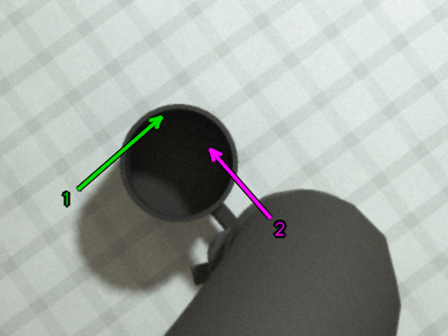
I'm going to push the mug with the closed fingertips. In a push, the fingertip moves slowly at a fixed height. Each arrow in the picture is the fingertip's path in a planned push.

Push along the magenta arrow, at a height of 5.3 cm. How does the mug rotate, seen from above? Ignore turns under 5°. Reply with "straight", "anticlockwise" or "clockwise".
anticlockwise
